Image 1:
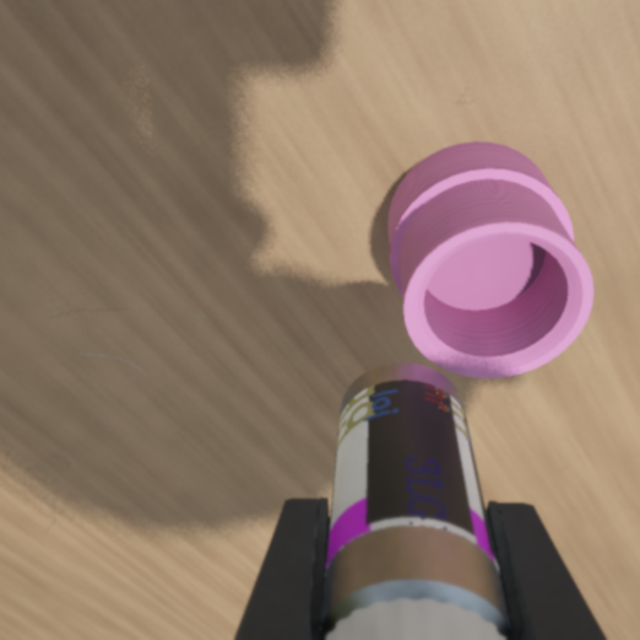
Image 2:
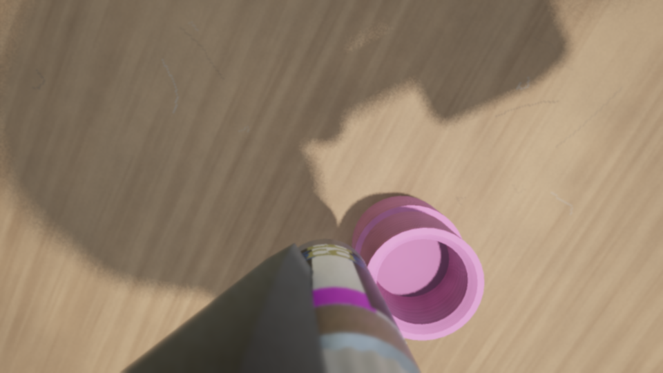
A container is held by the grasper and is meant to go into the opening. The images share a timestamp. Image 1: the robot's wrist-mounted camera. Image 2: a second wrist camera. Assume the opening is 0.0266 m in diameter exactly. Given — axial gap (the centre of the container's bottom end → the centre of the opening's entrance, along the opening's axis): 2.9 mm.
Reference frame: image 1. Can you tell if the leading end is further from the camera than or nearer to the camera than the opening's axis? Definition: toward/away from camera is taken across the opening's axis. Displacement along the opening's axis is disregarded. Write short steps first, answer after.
Image 1: leading end at (401, 409), opening at (496, 307)
Image 2: leading end at (324, 280), opening at (423, 285)
Let g be the gap along the axis, d the offset away from image 1's camera, and s the offset to the right in image 1
s ≈ -21.3 mm
In image 1 it looks 14.3 mm out along the axis: 0.58 g + 0.81 d + 0.13 s = 14.3
In image 2 it looks -23.5 mm across the axis (right is positive): -0.97 d + 0.24 s = -23.5
Solving: g = 3.0 mm, d = 19.0 mm
Answer: further

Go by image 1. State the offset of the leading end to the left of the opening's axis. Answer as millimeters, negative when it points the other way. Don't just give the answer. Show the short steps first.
Leading end at (401, 409), opening at (496, 307)
Gap along the axis ≈ 2.9 mm
Pushed straight in, it lands at (400, 399)
Its miss has a component of 110.0 px to the left
Scale that way ≈ 5.16 px/mm
Offset = 110.0 / 5.16 = 21.3 mm
Answer: 21.3

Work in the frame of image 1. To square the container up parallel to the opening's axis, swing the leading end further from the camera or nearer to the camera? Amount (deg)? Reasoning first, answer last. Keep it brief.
If it were straight, the container would be seen about 43° from end-on
It's seen about 37° from end-on
Its tail end leans 43 - 37 = 6° nearer to the camera, so its leading end points further from the camera
Answer: nearer, 6°
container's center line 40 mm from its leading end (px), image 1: (410, 576)
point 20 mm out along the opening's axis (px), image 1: (519, 376)
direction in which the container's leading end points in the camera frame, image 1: [0.07, -0.46, 0.89]
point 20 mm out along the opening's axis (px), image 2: (445, 325)
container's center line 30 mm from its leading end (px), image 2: (330, 339)
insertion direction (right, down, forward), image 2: [0.02, -0.16, 0.99]
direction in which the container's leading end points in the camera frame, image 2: [-0.06, -0.09, 0.99]
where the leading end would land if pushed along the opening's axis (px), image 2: (324, 276)
